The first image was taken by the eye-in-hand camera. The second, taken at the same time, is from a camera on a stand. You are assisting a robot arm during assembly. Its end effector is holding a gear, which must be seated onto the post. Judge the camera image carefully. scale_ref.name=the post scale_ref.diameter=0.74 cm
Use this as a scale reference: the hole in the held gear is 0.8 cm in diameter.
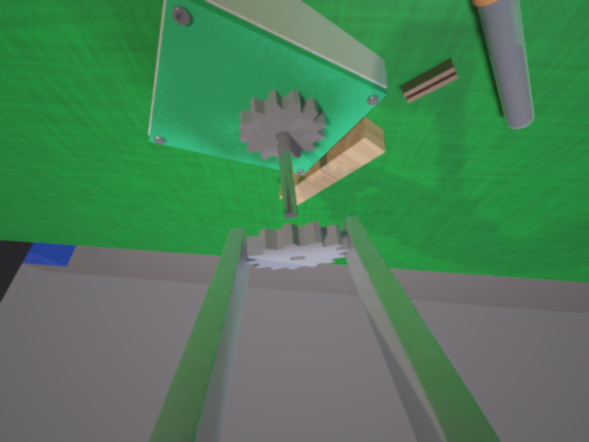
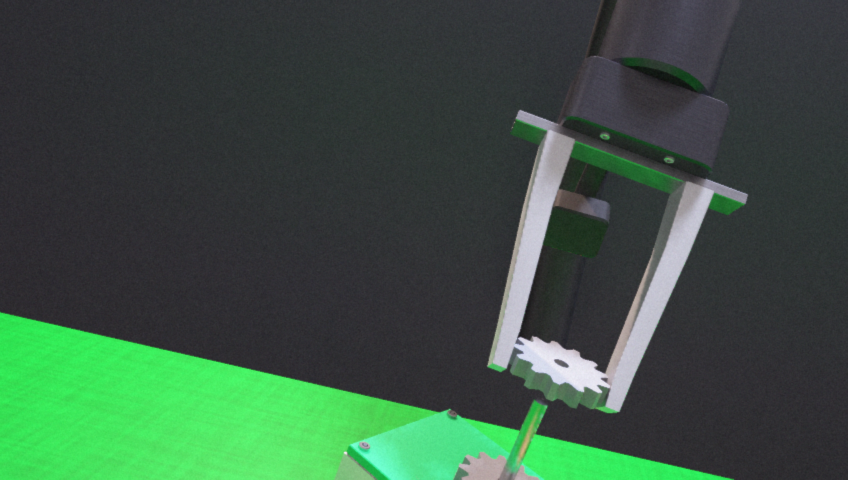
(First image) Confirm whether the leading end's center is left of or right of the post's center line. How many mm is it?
1.4 mm right
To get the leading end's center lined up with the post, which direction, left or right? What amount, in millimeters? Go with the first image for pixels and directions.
1.4 mm left
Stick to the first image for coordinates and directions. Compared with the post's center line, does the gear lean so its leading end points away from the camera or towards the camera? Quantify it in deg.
0.0°
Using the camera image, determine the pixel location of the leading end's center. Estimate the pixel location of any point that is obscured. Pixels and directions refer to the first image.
(296, 240)
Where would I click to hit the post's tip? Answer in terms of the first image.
(290, 215)
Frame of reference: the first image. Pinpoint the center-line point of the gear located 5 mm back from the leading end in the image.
(297, 250)
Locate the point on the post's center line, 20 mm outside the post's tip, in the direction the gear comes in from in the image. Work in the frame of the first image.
(294, 253)
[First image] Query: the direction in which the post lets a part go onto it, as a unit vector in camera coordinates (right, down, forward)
[-0.09, -0.93, 0.36]
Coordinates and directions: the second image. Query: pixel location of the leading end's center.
(554, 379)
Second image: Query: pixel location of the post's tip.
(541, 401)
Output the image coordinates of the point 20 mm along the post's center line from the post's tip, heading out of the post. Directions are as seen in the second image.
(556, 366)
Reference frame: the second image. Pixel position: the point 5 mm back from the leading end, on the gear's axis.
(558, 370)
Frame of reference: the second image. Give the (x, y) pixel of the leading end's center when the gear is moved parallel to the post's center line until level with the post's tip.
(544, 402)
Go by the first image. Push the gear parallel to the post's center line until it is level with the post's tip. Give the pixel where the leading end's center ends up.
(293, 215)
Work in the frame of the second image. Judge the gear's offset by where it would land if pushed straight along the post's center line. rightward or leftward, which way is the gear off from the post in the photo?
rightward
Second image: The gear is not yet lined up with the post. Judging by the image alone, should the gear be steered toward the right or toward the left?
Toward the left
